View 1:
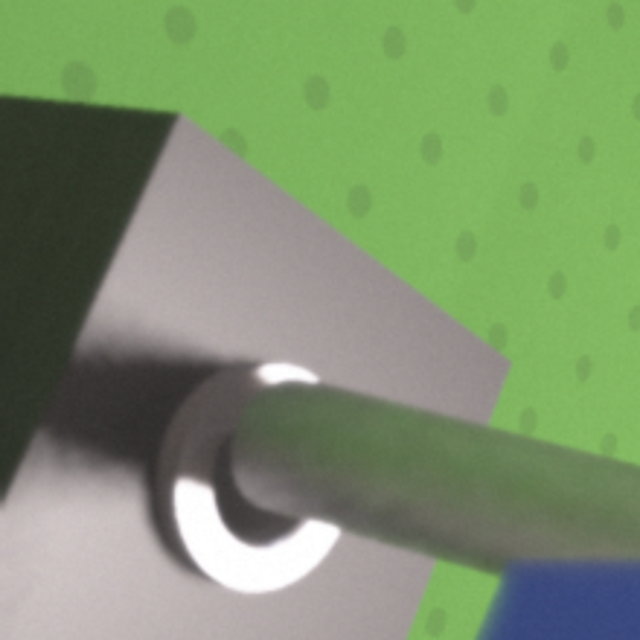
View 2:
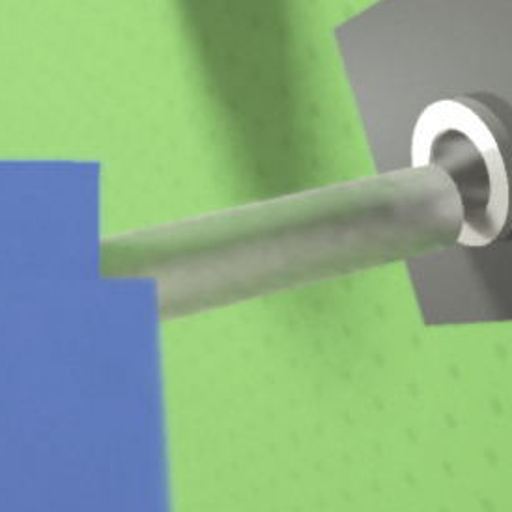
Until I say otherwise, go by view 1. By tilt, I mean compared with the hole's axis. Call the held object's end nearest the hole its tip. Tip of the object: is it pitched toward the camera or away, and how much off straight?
Toward, 2.8°

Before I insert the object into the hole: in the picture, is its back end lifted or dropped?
Dropped

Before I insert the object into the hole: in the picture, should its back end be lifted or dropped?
Lifted

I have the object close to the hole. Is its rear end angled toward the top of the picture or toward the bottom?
Bottom

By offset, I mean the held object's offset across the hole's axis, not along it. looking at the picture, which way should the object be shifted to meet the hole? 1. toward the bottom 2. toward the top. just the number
1

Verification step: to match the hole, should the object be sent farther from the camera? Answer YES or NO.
YES

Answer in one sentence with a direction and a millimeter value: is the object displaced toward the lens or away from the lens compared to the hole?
It is displaced 1.7 mm toward the lens.
